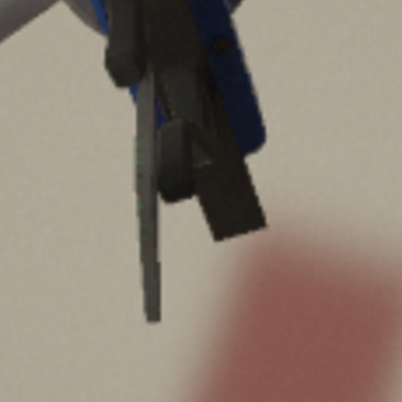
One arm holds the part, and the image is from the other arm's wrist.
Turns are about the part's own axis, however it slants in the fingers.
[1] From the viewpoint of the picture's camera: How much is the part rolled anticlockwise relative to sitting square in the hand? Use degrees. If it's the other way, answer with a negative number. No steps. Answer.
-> -17

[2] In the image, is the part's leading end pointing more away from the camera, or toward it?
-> toward

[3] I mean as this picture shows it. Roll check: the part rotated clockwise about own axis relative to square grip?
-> yes

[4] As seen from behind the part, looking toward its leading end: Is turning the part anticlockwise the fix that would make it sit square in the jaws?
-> no

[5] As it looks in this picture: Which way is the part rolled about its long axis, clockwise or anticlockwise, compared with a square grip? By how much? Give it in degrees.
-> clockwise, 17 degrees
